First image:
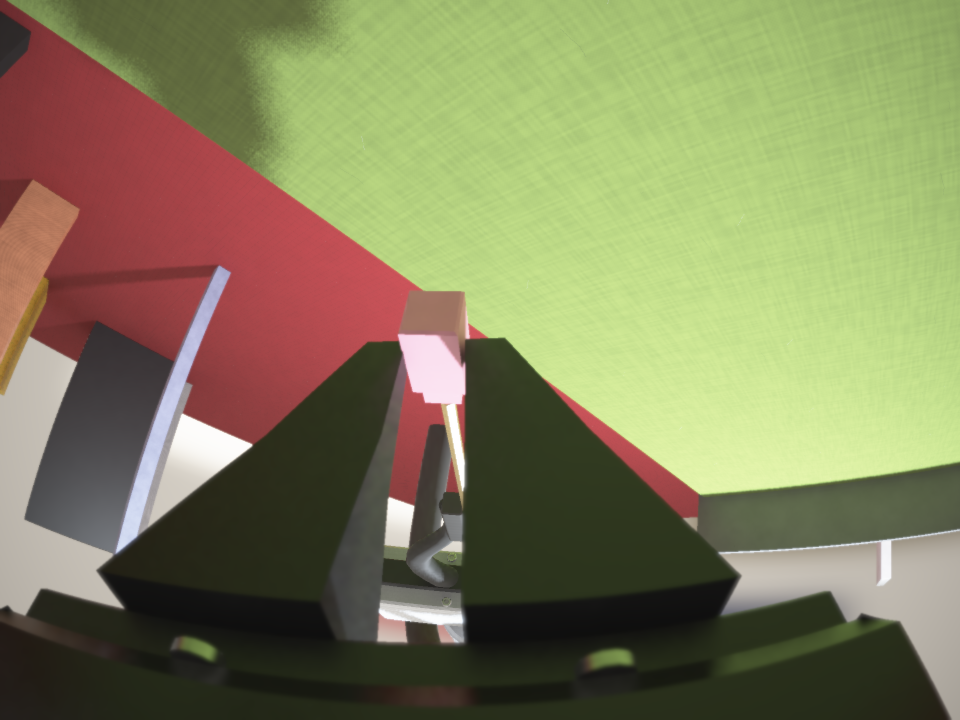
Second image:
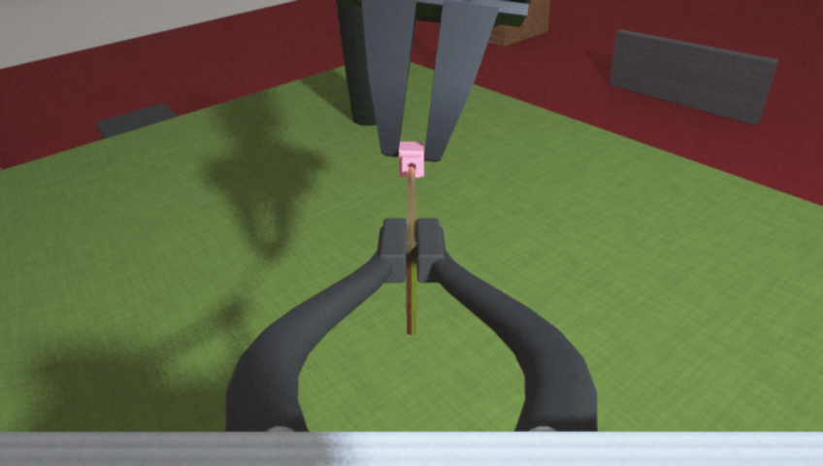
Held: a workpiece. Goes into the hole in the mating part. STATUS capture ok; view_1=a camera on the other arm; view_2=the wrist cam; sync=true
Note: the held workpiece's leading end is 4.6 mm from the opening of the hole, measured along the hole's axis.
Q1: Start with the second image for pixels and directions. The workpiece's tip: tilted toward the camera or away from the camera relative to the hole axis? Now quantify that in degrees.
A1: 0°

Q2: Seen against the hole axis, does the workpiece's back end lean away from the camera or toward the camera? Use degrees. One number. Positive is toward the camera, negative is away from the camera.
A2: 0

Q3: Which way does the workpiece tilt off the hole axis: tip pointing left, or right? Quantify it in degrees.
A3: 0°

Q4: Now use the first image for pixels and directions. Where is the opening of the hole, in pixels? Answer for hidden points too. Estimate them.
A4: [445, 387]

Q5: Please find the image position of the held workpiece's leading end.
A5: [447, 399]

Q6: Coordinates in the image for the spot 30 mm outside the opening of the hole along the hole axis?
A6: [457, 453]

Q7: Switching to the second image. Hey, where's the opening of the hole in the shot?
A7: [411, 167]

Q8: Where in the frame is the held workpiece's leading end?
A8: [411, 170]

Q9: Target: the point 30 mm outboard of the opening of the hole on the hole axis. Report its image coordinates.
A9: [411, 189]

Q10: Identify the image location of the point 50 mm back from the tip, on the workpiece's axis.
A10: [411, 211]

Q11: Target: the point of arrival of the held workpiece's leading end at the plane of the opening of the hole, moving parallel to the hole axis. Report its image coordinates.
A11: [411, 167]

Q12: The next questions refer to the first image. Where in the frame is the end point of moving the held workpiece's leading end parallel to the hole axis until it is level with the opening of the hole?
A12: [445, 387]
